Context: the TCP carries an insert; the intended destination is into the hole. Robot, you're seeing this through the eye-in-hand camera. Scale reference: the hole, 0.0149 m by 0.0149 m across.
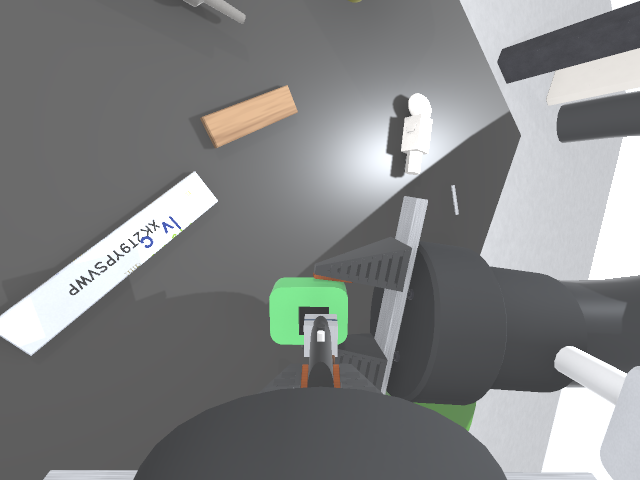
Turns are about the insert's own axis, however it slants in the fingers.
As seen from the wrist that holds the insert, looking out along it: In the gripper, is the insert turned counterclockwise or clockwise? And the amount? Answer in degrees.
0°

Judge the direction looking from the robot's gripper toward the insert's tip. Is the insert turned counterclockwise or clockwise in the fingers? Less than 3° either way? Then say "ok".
ok

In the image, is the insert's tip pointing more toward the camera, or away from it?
away
